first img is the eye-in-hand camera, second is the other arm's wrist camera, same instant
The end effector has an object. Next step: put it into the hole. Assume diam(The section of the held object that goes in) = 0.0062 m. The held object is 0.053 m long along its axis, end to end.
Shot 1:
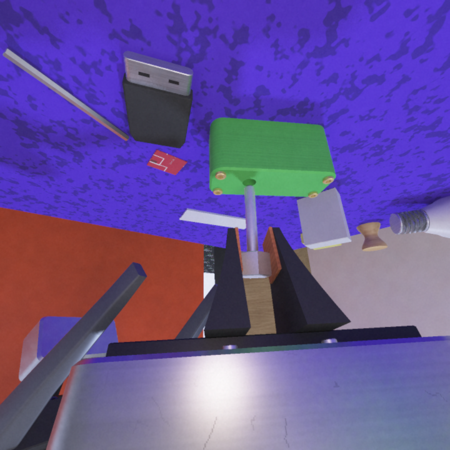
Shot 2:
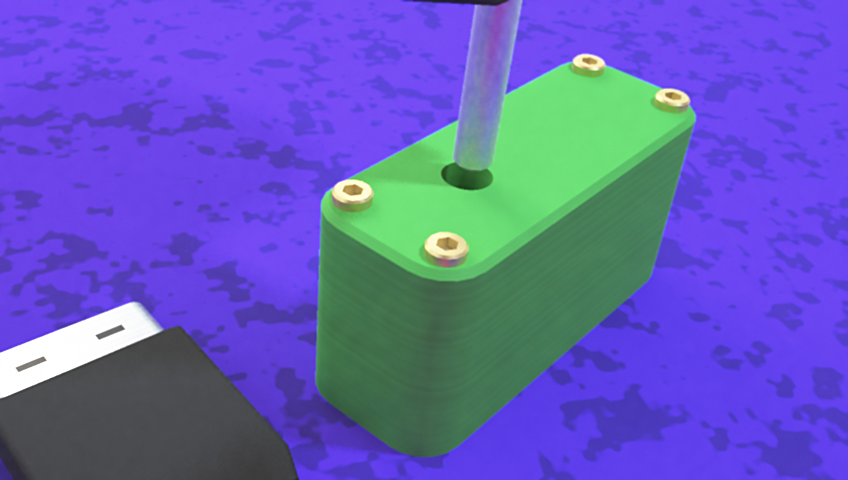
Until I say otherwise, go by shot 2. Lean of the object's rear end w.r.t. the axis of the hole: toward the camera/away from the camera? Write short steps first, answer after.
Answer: If it were straight, the object would be seen about 58° from end-on
It's seen about 56° from end-on
Its rear end leans 58 - 56 = 2° toward the camera, so its leading end points away from the camera
=> Toward

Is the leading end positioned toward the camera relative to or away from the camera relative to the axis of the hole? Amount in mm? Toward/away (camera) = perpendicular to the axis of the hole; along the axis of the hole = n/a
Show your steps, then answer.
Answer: Shot 2: leading end at (472, 164), hole at (467, 175)
Shot 1: leading end at (249, 186), hole at (249, 182)
Let g be the gap along the axis, d the offset away from shot 2's camera, and s the offset to the right in shot 2
s ≈ 0.5 mm
In shot 2 it looks 1.8 mm out along the axis: 0.84 g + 0.54 d = 1.8
In shot 1 it looks -0.2 mm across the axis (right is positive): 0.95 d + 0.31 s = -0.2
Solving: g = 2.4 mm, d = -0.4 mm
=> Toward, 0.4 mm

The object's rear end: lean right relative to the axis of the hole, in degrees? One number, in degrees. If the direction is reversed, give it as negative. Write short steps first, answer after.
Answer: Leading end at (472, 164)
20 mm back along its center line: (491, 46)
If it were straight, that would be at (488, 44)
The difference has a component of 3.2 px right
At about 7.13 px/mm, that's 3.2 / 7.13 = 0.4 mm
Its rear end leans asin(0.4 / 20) = 1° that way, so its leading end points left
=> 1
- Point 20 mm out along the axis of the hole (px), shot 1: (251, 213)
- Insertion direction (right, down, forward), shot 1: [-0.03, -0.93, 0.36]
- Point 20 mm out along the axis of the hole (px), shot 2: (483, 57)
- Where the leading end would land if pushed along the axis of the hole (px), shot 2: (470, 177)
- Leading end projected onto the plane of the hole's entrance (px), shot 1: (249, 183)

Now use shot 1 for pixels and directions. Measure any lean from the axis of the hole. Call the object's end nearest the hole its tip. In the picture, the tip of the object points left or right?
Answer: right

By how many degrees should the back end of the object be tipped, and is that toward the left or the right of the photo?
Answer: 2°, toward the right.
